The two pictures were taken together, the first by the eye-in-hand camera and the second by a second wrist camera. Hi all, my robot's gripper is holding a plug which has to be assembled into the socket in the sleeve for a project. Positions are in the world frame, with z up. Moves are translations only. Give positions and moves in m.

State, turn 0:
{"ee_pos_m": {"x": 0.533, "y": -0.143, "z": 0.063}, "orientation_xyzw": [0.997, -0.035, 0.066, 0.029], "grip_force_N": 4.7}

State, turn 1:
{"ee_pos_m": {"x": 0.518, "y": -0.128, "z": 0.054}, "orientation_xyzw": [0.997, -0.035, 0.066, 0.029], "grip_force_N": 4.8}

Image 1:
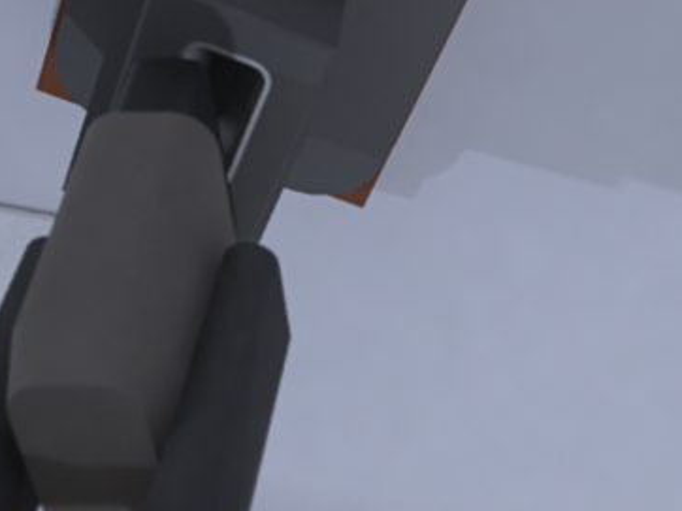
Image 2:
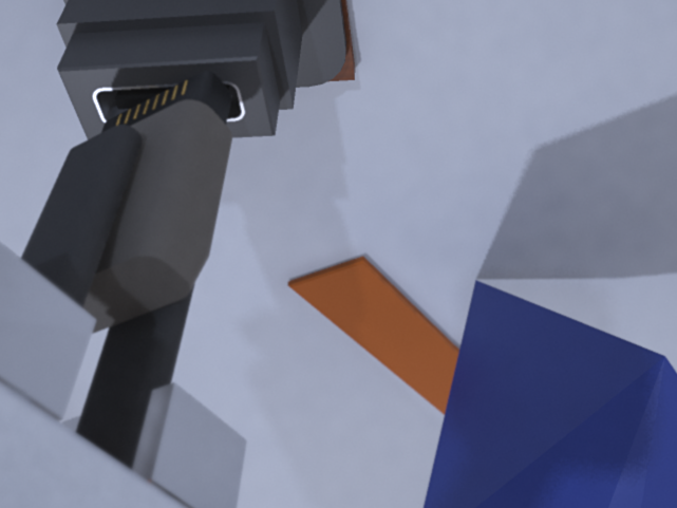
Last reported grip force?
4.8 N

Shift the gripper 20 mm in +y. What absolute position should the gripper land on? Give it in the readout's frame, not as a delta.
{"x": 0.518, "y": -0.108, "z": 0.054}

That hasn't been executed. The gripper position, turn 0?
{"x": 0.533, "y": -0.143, "z": 0.063}

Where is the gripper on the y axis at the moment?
-0.128 m
